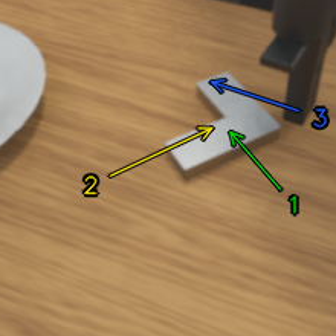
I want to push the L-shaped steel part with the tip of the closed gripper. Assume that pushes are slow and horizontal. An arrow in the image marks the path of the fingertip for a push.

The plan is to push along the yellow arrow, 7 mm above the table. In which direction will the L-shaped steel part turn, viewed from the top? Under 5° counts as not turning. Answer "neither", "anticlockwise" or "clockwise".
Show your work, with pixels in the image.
The push goes from [109, 176] to [211, 128].
In the image, it goes mostly right.
The center of mass is at [225, 125].
The push's line passes through the center of mass.
Pushing right, through the center of mass, slides it with almost no turn.
Answer: neither
